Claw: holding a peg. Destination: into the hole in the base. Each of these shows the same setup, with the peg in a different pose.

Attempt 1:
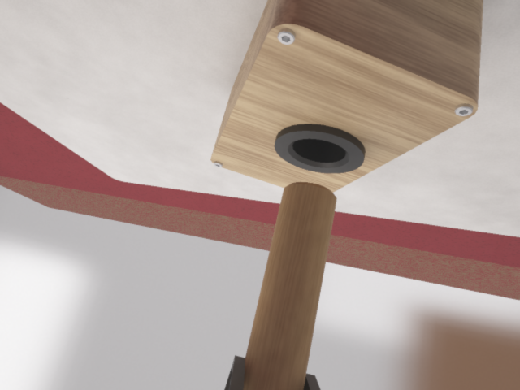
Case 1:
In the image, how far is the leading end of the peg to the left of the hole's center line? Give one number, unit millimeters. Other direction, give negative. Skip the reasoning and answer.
0.0
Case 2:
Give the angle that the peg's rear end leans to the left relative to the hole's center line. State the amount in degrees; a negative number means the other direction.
0
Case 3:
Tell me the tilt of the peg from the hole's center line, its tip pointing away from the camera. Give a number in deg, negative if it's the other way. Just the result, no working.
0
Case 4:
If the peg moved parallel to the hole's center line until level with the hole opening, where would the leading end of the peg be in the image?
(318, 154)

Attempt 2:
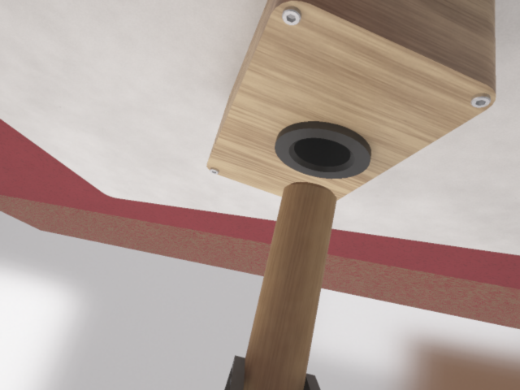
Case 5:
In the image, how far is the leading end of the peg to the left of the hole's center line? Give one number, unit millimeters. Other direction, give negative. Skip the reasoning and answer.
1.5
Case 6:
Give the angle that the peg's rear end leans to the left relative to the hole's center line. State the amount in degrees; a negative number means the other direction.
0
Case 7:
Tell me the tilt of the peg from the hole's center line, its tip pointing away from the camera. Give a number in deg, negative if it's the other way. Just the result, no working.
-4
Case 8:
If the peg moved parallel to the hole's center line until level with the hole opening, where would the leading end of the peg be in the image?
(315, 165)

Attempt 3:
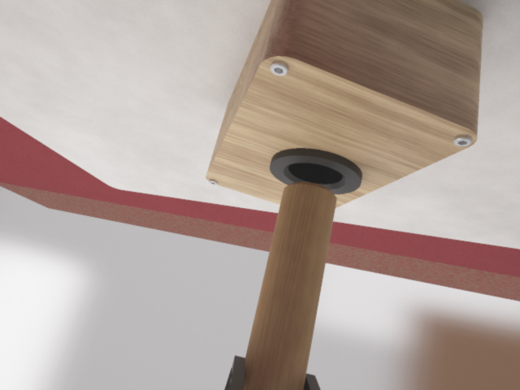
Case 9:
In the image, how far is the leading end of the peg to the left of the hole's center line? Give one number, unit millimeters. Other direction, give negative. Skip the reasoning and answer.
0.3
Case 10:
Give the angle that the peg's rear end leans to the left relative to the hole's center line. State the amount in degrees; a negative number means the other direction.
0
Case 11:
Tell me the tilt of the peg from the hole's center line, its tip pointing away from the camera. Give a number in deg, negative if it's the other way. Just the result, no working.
0
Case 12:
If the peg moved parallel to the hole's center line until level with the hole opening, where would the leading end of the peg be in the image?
(313, 176)

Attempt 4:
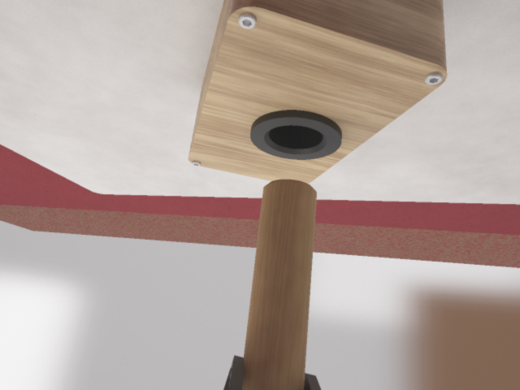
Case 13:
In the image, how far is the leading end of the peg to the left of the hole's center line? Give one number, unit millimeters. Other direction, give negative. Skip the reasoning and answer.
0.3
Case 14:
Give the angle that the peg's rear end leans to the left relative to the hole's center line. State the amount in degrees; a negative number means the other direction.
0
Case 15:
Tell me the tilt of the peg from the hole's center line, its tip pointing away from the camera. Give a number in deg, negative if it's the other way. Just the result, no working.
0
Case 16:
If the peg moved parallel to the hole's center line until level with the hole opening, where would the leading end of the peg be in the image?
(294, 144)

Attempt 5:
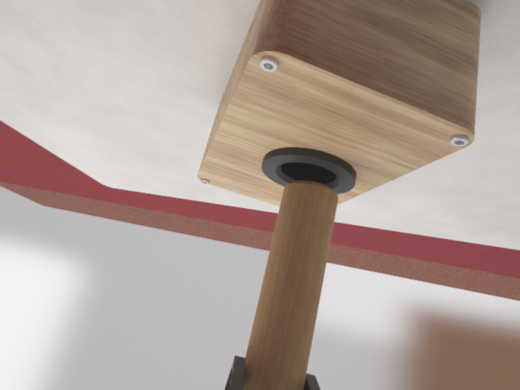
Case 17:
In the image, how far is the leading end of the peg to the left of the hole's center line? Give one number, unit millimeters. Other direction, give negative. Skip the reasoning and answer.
-3.1
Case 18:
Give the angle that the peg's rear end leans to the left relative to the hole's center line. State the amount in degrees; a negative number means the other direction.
0
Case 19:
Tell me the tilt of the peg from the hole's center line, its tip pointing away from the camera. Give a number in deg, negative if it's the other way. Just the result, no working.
-2
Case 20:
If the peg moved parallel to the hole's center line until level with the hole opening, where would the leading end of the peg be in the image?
(313, 179)

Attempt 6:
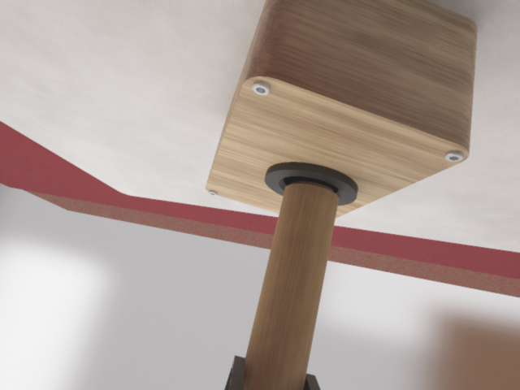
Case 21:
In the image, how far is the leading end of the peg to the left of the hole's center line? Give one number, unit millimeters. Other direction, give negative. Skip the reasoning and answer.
-1.4
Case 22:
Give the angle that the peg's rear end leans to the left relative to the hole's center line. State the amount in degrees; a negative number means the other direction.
0
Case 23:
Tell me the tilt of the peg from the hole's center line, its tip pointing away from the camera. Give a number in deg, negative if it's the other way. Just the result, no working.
-1
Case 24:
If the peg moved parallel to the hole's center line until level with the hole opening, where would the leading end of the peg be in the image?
(312, 188)

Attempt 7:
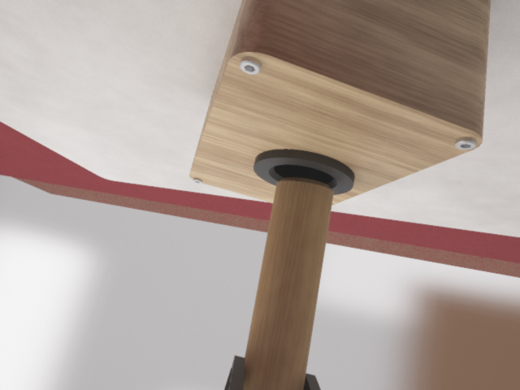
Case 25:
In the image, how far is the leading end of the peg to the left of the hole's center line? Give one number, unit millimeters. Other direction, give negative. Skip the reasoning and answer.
-1.9
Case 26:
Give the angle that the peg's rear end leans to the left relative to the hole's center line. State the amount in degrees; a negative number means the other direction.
-1
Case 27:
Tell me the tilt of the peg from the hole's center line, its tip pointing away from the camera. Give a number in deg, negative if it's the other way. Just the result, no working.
-6
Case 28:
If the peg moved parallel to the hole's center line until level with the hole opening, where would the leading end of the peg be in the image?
(306, 181)

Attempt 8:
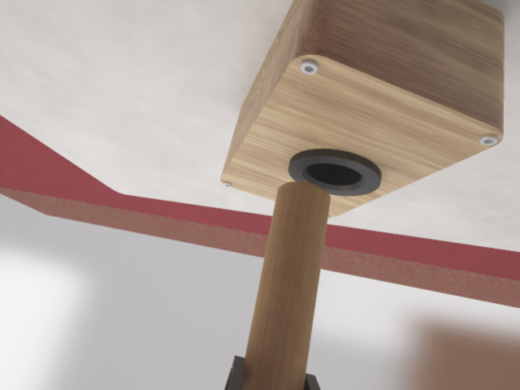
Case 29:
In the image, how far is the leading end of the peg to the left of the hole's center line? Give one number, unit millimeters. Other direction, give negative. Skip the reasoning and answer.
11.7
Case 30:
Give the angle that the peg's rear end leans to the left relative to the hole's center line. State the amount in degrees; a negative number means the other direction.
-2
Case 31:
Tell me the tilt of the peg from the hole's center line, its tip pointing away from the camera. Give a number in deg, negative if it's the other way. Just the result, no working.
0
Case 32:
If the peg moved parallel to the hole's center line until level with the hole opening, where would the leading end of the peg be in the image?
(308, 173)
